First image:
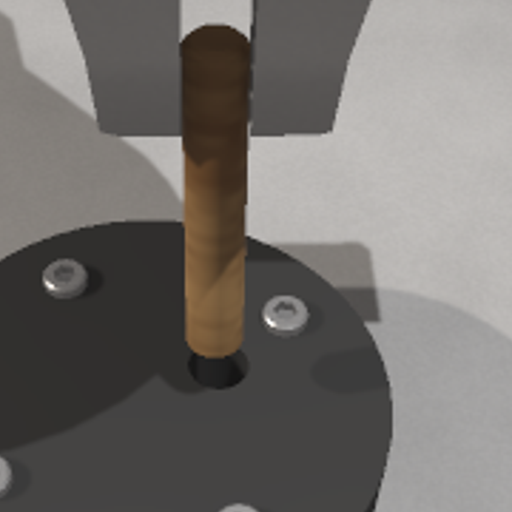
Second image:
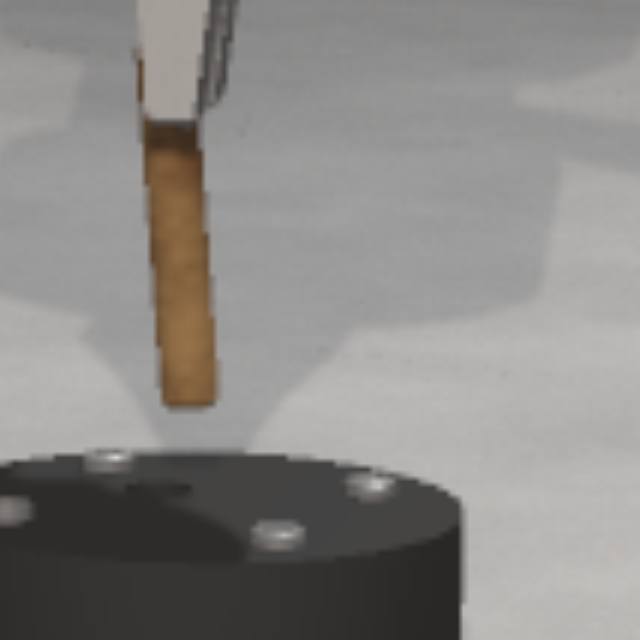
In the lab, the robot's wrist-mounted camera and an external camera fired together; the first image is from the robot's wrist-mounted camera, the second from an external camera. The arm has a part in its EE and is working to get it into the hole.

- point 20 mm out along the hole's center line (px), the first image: [221, 243]
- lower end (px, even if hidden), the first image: [214, 341]
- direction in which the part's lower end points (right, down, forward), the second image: [0.05, 0.98, 0.20]
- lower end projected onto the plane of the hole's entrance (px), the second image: [189, 489]
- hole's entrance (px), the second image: [158, 486]
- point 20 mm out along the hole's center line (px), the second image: [161, 290]
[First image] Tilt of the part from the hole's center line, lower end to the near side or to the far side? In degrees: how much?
near side, 5 degrees
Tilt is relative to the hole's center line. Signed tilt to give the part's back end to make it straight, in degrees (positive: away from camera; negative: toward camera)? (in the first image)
-5°
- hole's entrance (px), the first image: [219, 364]
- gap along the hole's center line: 8.5 mm
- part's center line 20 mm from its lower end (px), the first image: [215, 194]
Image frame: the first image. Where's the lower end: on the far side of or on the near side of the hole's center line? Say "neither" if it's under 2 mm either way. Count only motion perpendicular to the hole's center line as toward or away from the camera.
near side
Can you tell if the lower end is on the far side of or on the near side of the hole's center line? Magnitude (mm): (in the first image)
near side, 3.3 mm
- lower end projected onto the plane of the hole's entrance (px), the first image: [213, 388]
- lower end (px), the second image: [190, 406]
